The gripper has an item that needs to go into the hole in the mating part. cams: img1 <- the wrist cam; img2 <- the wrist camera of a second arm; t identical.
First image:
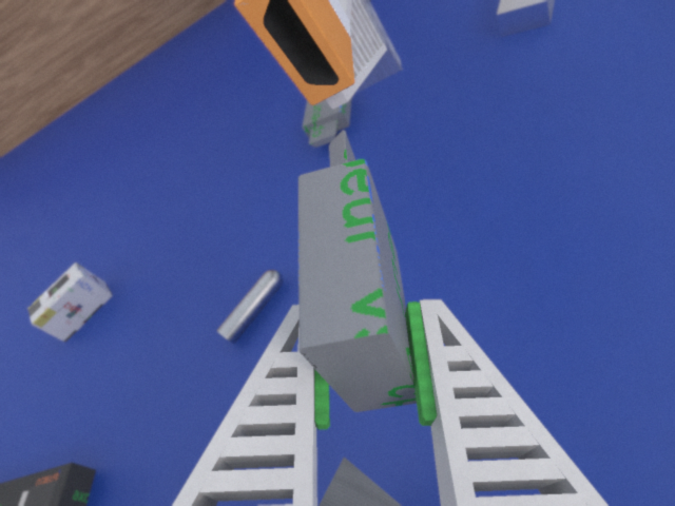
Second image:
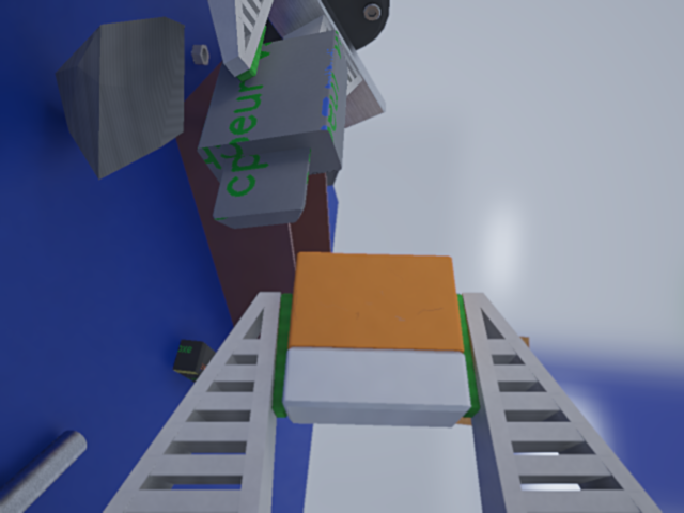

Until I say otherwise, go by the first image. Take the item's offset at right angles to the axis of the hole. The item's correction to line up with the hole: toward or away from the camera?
Toward

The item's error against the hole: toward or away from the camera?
Away

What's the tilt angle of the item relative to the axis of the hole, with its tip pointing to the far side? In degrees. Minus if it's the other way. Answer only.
2

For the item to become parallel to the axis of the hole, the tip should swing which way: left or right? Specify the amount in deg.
1° right

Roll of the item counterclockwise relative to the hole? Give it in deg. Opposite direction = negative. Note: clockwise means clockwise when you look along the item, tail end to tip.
-13

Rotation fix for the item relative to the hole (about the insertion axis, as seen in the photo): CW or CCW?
CCW
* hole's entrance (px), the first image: (299, 47)
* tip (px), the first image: (347, 164)
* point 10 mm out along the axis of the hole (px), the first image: (298, 80)
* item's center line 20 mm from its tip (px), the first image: (355, 241)
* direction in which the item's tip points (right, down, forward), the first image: [-0.05, -0.80, 0.60]
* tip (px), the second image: (260, 219)
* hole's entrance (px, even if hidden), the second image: (372, 269)
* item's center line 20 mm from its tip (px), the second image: (273, 141)
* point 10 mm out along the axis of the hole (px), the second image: (372, 221)
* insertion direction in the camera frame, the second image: [-0.03, 0.84, -0.54]
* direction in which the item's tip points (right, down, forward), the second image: [-0.05, 0.86, -0.51]
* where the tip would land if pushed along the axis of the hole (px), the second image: (252, 272)
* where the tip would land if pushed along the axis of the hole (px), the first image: (345, 127)

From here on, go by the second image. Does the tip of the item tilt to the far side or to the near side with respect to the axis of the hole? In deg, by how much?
2° to the far side

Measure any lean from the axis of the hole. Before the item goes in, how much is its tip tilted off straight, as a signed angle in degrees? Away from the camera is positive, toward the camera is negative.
+2°
